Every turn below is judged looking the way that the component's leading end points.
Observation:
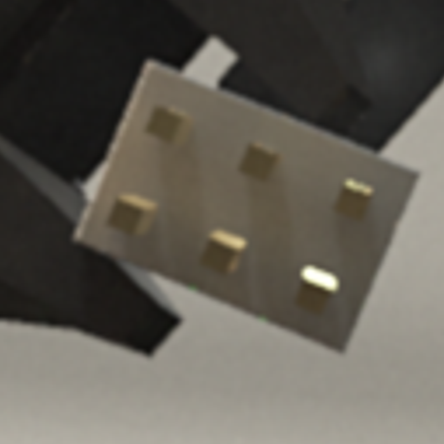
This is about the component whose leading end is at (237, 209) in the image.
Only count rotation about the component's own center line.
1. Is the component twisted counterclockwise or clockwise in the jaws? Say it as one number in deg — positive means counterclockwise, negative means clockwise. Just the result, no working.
-18
